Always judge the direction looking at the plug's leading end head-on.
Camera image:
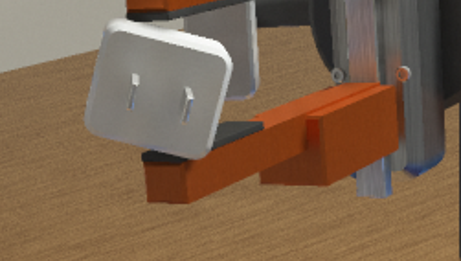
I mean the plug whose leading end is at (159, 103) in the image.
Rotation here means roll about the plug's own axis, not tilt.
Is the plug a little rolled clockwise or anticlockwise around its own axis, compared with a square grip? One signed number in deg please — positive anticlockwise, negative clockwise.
-20
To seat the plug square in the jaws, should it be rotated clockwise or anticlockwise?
Anticlockwise
